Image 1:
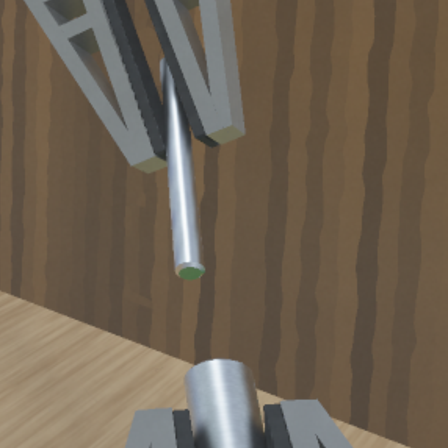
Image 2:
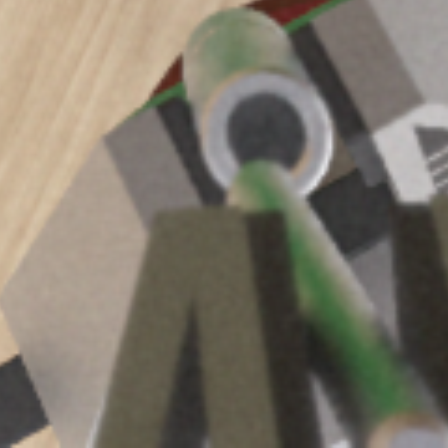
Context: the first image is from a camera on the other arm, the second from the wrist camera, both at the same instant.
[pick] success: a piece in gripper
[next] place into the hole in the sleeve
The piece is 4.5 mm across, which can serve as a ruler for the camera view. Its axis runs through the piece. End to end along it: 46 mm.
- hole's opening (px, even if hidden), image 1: (218, 375)
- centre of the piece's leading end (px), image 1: (190, 273)
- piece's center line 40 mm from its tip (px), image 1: (173, 86)
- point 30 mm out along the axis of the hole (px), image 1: (189, 202)
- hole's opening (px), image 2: (266, 136)
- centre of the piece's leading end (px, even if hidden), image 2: (261, 196)
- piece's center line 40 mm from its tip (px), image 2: (389, 419)
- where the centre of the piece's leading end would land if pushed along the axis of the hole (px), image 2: (238, 130)
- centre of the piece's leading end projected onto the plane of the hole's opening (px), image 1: (206, 381)
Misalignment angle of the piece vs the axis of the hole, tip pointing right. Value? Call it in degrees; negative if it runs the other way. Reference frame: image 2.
-3
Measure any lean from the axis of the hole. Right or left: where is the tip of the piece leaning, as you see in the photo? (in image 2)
left
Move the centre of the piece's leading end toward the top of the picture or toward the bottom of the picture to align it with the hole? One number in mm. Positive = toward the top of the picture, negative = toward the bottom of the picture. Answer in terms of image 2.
0
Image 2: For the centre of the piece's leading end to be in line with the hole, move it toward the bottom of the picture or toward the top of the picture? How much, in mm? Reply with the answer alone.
0 mm
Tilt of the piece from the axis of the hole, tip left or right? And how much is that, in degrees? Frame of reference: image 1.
left, 3 degrees
